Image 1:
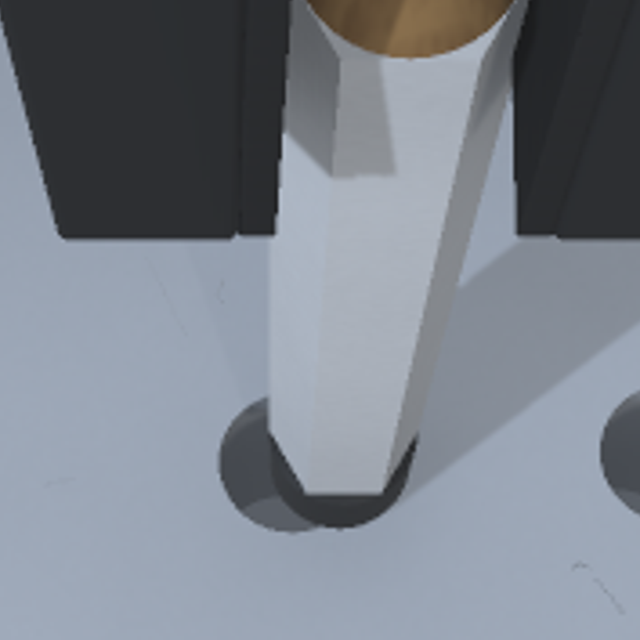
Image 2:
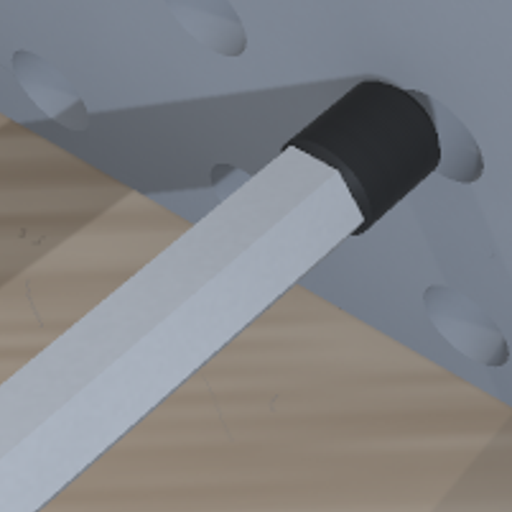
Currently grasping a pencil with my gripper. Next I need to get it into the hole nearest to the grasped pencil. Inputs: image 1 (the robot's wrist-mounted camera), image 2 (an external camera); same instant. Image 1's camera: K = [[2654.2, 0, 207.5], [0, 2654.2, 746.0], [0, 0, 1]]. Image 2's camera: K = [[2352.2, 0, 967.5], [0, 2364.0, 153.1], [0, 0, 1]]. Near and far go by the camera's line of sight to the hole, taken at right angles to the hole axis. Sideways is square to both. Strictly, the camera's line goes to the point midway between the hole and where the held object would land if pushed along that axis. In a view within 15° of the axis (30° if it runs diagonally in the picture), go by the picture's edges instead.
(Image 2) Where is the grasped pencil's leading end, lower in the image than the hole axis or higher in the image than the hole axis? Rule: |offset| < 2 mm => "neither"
higher
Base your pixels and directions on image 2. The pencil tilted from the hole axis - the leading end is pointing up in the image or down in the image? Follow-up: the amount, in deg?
2° down
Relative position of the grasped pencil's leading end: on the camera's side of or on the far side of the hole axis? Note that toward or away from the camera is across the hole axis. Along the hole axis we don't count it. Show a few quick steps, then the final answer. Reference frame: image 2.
Image 2: leading end at [401, 122], hole at [436, 136]
Image 1: leading end at [339, 461], hole at [291, 462]
Let g be the gap along the axis, d the offset away from image 2's camera, and s the offset downward in image 2
s ≈ -3.2 mm
In image 2 it looks 1.4 mm out along the axis: 0.88 g + 0.47 d = 1.4
In image 1 it looks 0.4 mm out along the axis: 0.29 g + 0.86 d + 0.43 s = 0.4
Solving: g = 0.6 mm, d = 1.9 mm
So: far side
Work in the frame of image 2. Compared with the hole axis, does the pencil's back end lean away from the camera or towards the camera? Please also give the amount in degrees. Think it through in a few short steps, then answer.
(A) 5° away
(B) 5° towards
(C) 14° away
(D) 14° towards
Leading end at [401, 122]
30 mm back along its center line: [177, 314]
If it were straight, that would be at [175, 332]
The difference has a component of 12.1 px towards the camera
At about 4.26 px/mm, that's 12.1 / 4.26 = 2.8 mm
Its back end leans asin(2.8 / 30) = 5° that way, so its leading end points away from the camera
So: B
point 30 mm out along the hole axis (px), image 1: [305, 329]
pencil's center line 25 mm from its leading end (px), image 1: [349, 389]
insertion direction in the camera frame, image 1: [0.00, 0.19, 0.98]
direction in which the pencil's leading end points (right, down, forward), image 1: [0.02, 0.09, 1.00]
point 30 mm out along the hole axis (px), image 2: [212, 348]
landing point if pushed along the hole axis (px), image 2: [405, 118]
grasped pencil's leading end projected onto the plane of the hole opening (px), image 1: [339, 464]
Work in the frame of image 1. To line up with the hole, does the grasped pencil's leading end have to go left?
yes
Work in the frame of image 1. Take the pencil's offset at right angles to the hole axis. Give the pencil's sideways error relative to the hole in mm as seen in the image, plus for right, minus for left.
+3.7 mm
